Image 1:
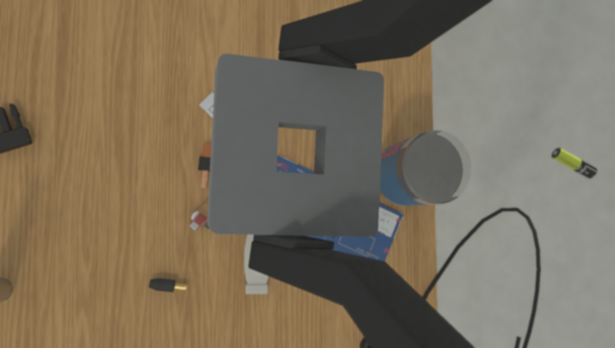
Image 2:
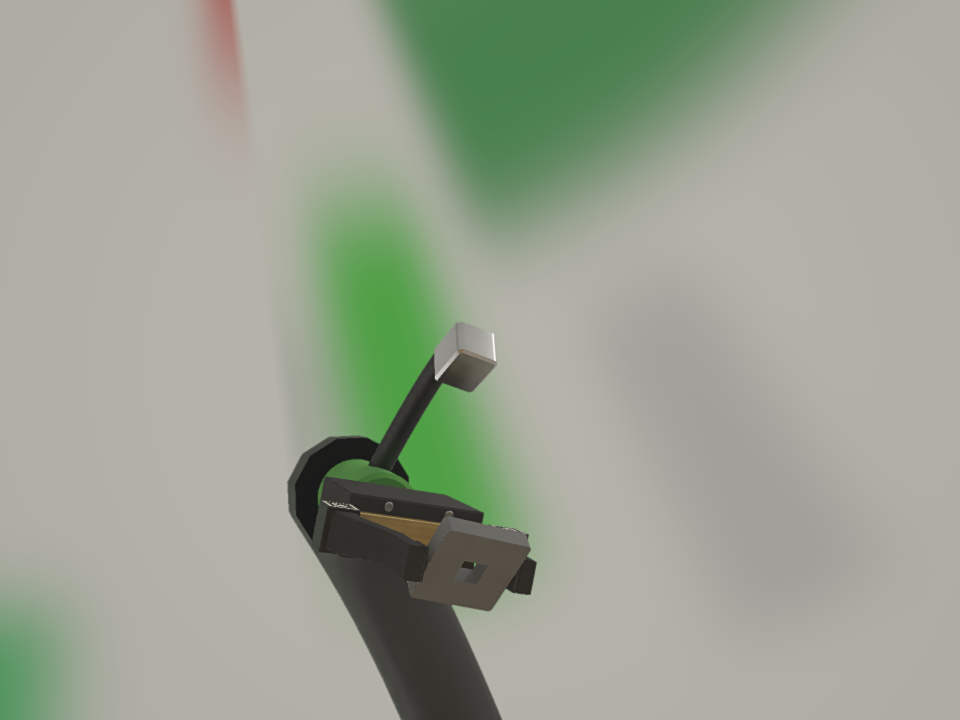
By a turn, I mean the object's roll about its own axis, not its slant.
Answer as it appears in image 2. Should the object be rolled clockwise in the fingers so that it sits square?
No
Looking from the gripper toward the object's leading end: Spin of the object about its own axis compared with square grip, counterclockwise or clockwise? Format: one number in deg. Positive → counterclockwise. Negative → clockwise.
+5.1
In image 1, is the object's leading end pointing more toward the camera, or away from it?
Away
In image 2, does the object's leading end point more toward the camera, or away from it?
Toward
